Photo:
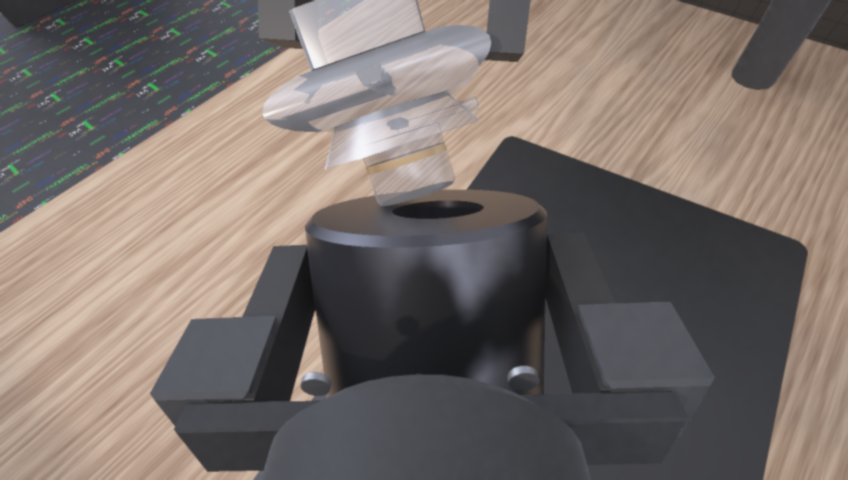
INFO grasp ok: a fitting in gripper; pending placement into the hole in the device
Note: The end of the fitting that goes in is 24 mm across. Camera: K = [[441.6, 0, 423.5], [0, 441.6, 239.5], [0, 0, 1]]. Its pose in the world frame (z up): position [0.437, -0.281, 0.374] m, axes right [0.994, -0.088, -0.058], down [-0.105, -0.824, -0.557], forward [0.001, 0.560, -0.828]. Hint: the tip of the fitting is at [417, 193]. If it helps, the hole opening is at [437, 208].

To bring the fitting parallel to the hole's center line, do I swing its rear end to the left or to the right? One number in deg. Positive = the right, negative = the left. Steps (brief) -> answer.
Tip at [417, 193]
50 mm back along its center line: [361, 17]
If it were straight, that would be at [406, 6]
The difference has a component of 45.3 px to the left
At about 3.72 px/mm, that's 45.3 / 3.72 = 12.2 mm
Its rear end leans asin(12.2 / 50) = 14° that way, so its tip points to the right
Answer: 14
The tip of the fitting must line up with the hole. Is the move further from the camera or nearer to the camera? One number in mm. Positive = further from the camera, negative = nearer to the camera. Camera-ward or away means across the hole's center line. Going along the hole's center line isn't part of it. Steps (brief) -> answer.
Tip at [417, 193], hole at [437, 208]
Gap along the axis ≈ 2.9 mm
Pushed straight in, it lands at [417, 202]
Its miss has a component of 6.9 px further from the camera
Scale that way ≈ 0.66 px/mm
Offset = 6.9 / 0.66 = 10.5 mm
Answer: -10.5
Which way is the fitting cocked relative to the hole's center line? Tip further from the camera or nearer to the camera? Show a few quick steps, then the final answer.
If it were straight, the fitting would be seen about 81° from end-on
It's seen about 83° from end-on
Its rear end leans 83 - 81 = 2° further from the camera, so its tip points nearer to the camera
Answer: Nearer
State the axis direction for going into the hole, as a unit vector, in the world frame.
[-0.05, -0.65, -0.76]
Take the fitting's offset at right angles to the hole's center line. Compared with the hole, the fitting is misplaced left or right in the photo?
Left
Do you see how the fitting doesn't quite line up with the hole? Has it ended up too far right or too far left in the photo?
It's ended up too far left.
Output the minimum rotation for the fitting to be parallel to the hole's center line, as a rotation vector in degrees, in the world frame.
[2, 11, -9]
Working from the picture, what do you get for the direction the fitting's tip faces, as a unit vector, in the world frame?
[0.20, -0.67, -0.72]
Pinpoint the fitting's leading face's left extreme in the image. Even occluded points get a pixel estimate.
[380, 204]
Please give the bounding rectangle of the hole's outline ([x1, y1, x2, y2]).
[391, 200, 483, 219]
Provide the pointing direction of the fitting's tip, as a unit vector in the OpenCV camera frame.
[0.30, 0.93, 0.22]
